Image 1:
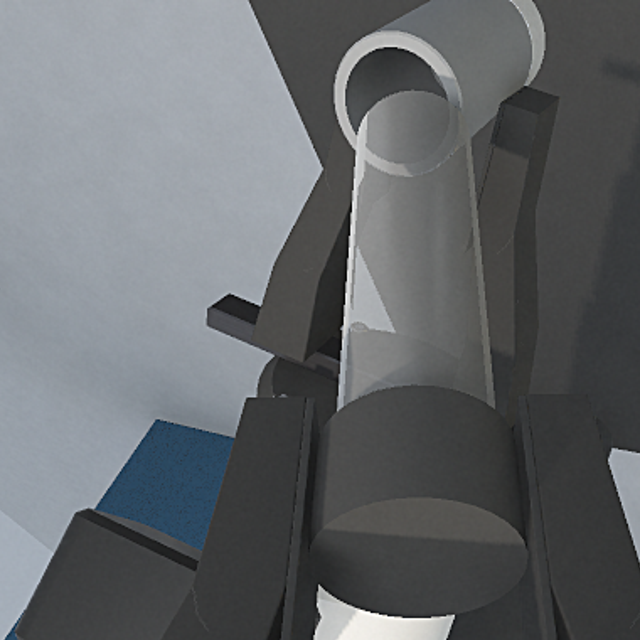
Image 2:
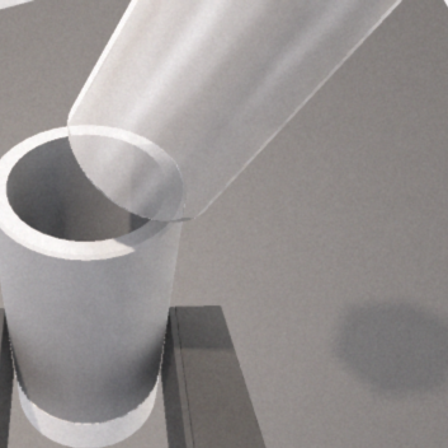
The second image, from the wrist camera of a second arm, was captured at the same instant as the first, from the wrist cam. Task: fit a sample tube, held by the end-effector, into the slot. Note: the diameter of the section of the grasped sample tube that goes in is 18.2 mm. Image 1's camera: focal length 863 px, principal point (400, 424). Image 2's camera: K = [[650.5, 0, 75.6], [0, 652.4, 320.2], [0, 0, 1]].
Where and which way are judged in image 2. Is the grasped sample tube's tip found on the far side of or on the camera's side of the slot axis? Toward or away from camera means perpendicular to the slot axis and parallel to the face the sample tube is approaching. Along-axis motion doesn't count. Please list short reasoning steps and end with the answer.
Image 2: tip at (139, 159), slot at (85, 184)
Image 1: tip at (413, 141), slot at (396, 107)
Let g be the gap along the axis, d the offset away from image 2's camera, and s the offset to the right in image 2
s ≈ 6.0 mm
In image 2 it looks 2.6 mm out along the axis: 0.76 g + 0.65 d - 0.03 s = 2.6
In image 1 it looks 0.5 mm out along the axis: 0.5 g - 0.67 d - 0.55 s = 0.5
Solving: g = 5.2 mm, d = -1.8 mm
=> Camera's side
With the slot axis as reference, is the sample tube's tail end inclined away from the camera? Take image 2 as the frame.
No
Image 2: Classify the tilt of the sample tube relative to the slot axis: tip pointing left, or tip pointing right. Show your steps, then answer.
Tip at (139, 159)
10 mm back along its center line: (189, 91)
If it were straight, that would be at (145, 76)
The difference has a component of 44.6 px right
At about 10.32 px/mm, that's 44.6 / 10.32 = 4.3 mm
Its tail end leans asin(4.3 / 10) = 25° that way, so its tip points left
=> Left
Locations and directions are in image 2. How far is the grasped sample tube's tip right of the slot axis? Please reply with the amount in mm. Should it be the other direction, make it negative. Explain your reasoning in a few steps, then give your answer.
Tip at (139, 159), slot at (85, 184)
Gap along the axis ≈ 5.2 mm
Pushed straight in, it lands at (136, 195)
Its miss has a component of 51.4 px right
Scale that way ≈ 8.57 px/mm
Offset = 51.4 / 8.57 = 6.0 mm
=> 6.0
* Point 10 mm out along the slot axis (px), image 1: (369, 127)
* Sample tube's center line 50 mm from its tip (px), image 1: (415, 357)
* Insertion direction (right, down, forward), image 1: [0.41, -0.56, 0.71]
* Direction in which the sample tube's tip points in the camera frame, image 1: [0.00, -0.75, 0.67]
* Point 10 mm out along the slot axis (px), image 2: (85, 110)
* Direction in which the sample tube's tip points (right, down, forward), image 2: [-0.41, 0.47, 0.78]
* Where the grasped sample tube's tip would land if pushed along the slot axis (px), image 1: (426, 131)
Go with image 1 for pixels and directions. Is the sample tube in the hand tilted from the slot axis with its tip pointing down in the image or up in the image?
Up
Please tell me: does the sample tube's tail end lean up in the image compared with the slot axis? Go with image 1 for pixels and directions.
No
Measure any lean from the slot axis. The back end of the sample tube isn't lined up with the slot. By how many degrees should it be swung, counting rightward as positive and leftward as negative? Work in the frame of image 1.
-24°
